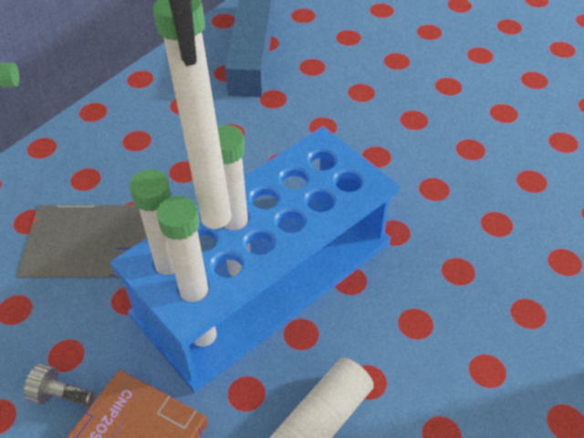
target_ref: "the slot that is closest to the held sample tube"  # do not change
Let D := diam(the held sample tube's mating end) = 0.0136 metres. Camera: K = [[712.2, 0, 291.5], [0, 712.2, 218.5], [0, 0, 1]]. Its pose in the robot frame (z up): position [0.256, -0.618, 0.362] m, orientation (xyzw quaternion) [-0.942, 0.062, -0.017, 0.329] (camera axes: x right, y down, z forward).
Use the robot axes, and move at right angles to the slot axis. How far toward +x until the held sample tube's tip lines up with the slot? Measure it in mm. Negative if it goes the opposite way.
1.9

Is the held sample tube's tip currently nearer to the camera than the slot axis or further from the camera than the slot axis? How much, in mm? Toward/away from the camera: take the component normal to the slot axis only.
0.3 mm nearer
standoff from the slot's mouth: 36.8 mm
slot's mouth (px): (227,264)

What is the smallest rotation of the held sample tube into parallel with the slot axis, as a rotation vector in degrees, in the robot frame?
[7, 2, 0]

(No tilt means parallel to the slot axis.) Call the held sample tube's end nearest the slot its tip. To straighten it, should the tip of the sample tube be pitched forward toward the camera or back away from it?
The tip should be pitched back away from the camera.

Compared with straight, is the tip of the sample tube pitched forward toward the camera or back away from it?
The tip is pitched forward toward the camera.

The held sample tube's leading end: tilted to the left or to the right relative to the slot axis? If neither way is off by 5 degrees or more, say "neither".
neither
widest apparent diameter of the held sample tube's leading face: 27 px
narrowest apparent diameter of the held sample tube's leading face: 19 px

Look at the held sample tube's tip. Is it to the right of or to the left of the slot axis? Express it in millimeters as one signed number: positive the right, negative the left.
-1.9
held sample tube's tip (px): (216,218)

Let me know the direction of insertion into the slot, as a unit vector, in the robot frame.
[0.00, 0.00, -1.00]
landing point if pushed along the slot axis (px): (223,265)

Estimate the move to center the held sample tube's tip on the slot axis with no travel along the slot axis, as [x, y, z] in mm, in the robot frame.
[1.9, 0.4, 0.0]
